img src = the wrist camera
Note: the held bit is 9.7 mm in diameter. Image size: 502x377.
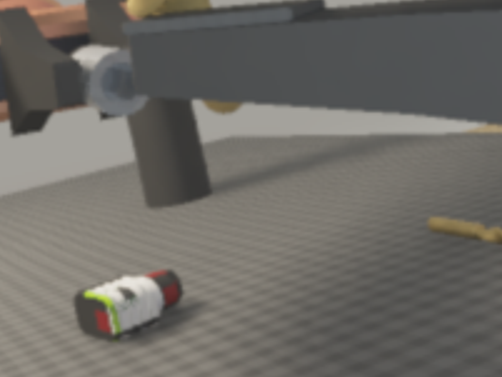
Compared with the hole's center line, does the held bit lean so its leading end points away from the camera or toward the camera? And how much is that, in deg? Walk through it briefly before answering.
Leading end at (224, 91)
50 mm back along its center line: (192, 37)
If it were straight, that would be at (372, 122)
The difference has a component of 165.4 px toward the camera
At about 6.13 px/mm, that's 165.4 / 6.13 = 27.0 mm
Its tail end leans asin(27.0 / 50) = 33° that way, so its leading end points away from the camera
Answer: Away, 33°
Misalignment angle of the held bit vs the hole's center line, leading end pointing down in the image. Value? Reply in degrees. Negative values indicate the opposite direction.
7
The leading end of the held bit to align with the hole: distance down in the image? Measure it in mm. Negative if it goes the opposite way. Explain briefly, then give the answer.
Leading end at (224, 91), hole at (121, 83)
Gap along the axis ≈ 60.0 mm
Pushed straight in, it lands at (128, 70)
Its miss has a component of 13.9 px up in the image
Scale that way ≈ 3.71 px/mm
Offset = 13.9 / 3.71 = 3.7 mm
Answer: 3.7
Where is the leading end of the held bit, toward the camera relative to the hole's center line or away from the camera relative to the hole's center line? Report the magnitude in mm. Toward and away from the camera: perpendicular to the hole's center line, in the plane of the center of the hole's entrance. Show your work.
Leading end at (224, 91), hole at (121, 83)
Gap along the axis ≈ 60.0 mm
Pushed straight in, it lands at (128, 70)
Its miss has a component of 4.6 px away from the camera
Scale that way ≈ 3.51 px/mm
Offset = 4.6 / 3.51 = 1.3 mm
Answer: Away, 1.3 mm
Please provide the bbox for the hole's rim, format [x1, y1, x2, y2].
[101, 62, 140, 103]
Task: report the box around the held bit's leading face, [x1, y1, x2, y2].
[205, 72, 243, 110]
